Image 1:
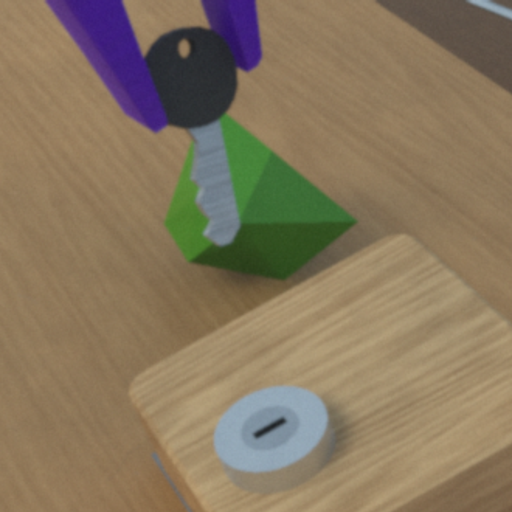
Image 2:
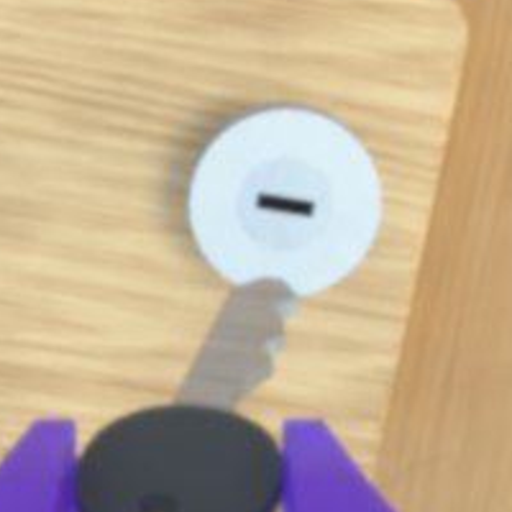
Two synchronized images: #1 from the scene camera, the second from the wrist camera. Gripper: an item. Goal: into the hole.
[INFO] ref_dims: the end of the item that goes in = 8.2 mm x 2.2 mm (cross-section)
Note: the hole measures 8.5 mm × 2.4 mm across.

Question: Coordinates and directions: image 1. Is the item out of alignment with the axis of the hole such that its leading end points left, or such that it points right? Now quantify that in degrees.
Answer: Left, 10 deg
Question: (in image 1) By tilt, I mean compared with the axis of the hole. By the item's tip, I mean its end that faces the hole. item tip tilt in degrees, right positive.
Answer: -10
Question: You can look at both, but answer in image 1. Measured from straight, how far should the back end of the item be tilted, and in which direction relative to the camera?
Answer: 23°, toward the camera
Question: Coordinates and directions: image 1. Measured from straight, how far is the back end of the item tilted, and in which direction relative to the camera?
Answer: 23°, away from the camera
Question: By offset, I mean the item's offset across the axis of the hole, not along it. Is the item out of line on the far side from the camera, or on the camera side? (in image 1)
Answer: On the camera side, 3 mm.
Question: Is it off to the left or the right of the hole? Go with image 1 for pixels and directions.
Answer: right
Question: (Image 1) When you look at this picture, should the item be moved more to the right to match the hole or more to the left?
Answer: left
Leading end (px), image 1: (223, 243)
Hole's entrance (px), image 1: (269, 428)
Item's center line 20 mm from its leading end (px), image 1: (204, 151)
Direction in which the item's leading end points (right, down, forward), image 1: [0.21, 0.93, 0.29]
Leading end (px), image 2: (273, 285)
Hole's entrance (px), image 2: (285, 204)
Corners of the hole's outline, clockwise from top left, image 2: (258, 192), (315, 201), (312, 217), (255, 208)
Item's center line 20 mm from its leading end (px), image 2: (223, 388)
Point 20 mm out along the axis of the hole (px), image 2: (291, 241)
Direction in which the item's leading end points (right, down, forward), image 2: [0.29, -0.57, 0.77]
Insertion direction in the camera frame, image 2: [0.00, -0.33, 0.95]
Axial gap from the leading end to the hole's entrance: 57 mm
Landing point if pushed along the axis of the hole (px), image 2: (259, 172)
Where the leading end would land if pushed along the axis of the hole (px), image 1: (294, 428)
